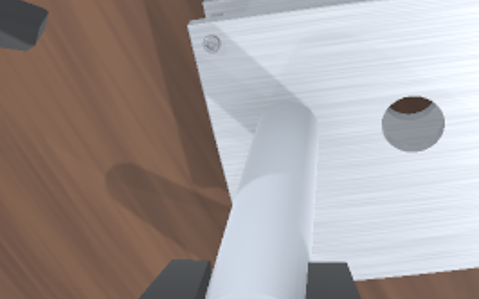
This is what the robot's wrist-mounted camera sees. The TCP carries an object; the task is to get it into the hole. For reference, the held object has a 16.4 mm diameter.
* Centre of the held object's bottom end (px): (288, 130)
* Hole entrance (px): (413, 124)
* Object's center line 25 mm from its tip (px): (281, 168)
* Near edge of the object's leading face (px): (288, 101)
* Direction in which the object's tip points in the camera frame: [0.00, -0.28, 0.96]
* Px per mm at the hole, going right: 3.8
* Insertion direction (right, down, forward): [0.04, -0.42, 0.91]
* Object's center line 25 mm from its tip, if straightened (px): (277, 182)
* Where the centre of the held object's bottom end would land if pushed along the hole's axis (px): (288, 127)
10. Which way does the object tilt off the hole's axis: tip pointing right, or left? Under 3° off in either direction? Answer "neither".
neither
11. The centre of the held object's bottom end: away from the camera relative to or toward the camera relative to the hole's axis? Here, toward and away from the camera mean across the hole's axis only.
Away
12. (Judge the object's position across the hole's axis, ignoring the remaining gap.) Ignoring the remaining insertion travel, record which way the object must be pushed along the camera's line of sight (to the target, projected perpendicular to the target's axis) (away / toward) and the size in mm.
Toward, 3 mm
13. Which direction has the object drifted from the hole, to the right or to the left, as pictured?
It has drifted to the left.
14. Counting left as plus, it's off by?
33 mm
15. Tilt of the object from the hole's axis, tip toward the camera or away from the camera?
Away
